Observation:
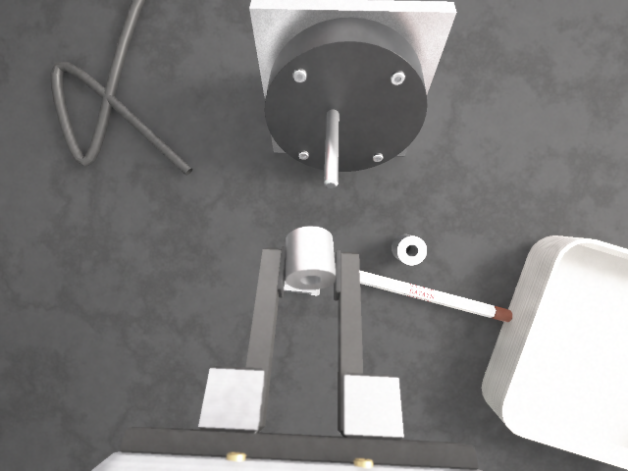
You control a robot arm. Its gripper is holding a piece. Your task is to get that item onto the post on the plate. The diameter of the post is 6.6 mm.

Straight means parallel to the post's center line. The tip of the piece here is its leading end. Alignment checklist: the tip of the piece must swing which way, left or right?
right

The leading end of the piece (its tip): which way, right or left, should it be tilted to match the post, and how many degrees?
Right, 5°

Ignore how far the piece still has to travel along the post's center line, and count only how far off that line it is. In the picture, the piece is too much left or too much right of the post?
Too much left

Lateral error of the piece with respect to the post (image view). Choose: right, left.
Left

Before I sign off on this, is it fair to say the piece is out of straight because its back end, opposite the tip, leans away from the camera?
No

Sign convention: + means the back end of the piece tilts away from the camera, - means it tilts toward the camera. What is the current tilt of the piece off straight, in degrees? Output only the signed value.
-5
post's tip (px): [330, 185]
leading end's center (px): [309, 239]
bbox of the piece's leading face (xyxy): [285, 225, 332, 250]
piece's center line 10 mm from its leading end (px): [310, 259]
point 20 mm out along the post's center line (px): [329, 222]
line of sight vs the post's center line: 53 degrees
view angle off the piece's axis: 58 degrees

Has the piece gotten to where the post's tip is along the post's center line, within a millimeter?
no
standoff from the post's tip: 29 mm
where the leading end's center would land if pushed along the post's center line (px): [312, 184]
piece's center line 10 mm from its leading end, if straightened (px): [307, 260]
